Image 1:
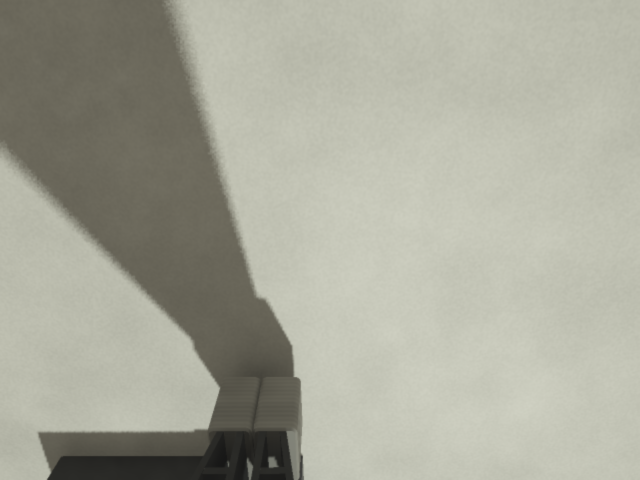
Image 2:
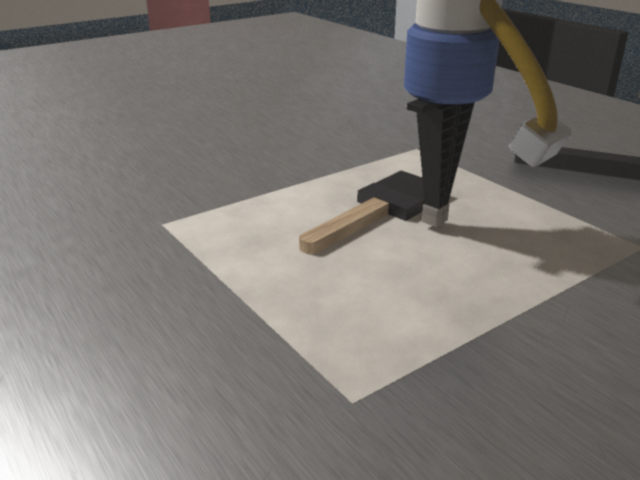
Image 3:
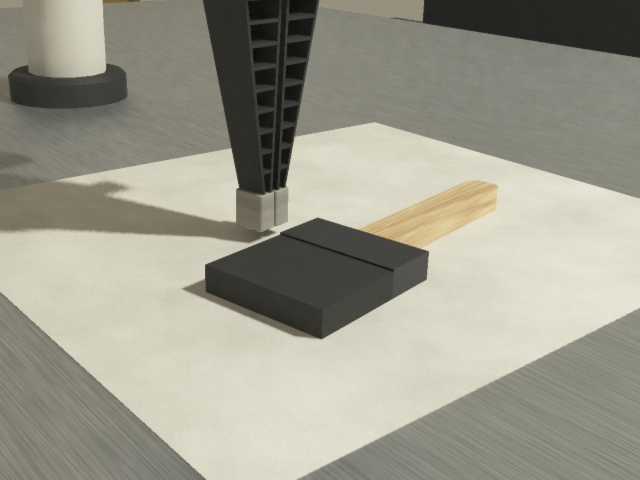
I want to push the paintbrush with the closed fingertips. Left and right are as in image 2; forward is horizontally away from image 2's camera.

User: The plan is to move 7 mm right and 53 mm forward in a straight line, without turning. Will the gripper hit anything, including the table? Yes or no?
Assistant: Yes
